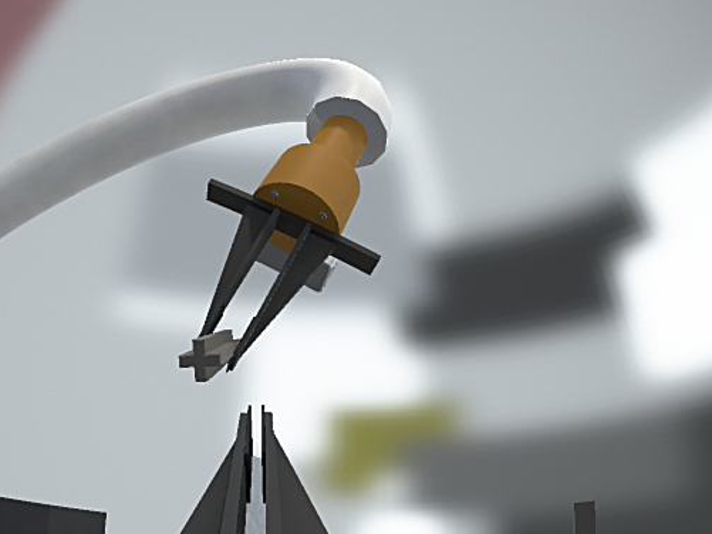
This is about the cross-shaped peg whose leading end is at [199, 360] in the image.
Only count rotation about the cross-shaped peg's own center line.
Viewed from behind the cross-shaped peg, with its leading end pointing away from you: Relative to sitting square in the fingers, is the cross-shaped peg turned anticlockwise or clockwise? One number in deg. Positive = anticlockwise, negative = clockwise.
-29.4

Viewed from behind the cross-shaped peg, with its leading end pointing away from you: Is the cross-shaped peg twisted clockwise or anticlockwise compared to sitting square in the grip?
clockwise
